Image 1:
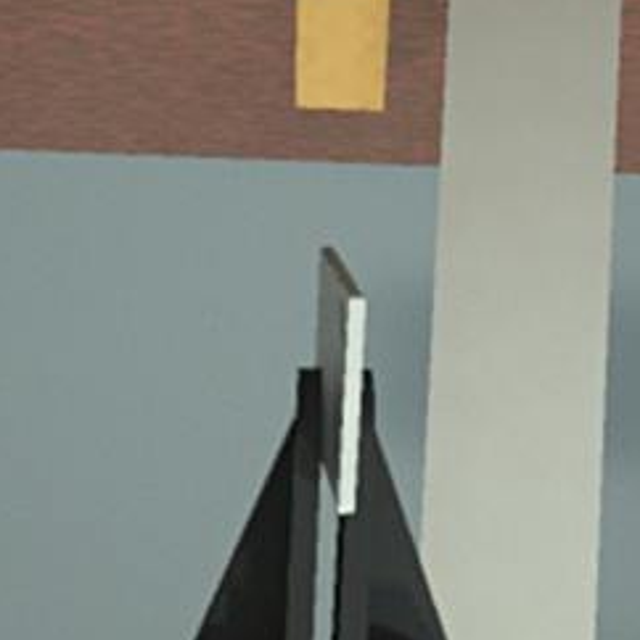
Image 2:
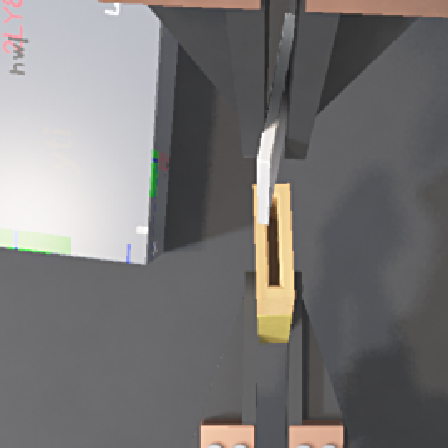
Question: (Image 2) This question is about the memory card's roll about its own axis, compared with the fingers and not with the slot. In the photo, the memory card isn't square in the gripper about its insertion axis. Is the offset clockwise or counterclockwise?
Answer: Clockwise
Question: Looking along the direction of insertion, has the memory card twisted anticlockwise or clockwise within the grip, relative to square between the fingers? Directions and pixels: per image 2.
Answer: clockwise
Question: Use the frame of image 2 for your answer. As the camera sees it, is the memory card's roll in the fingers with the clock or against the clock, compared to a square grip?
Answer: with the clock
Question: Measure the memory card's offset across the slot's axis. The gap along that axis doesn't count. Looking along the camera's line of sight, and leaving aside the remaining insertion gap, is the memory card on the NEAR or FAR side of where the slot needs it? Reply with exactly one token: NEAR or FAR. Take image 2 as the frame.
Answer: FAR
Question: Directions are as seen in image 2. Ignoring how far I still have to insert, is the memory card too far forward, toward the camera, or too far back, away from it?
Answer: It's too far back.
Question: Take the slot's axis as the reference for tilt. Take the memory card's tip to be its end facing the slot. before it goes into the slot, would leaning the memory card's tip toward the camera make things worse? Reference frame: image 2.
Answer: no
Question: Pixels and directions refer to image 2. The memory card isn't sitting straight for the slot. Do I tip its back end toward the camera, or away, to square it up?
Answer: Away
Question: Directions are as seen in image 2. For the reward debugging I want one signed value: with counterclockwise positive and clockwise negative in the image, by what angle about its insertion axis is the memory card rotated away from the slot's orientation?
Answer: -13°
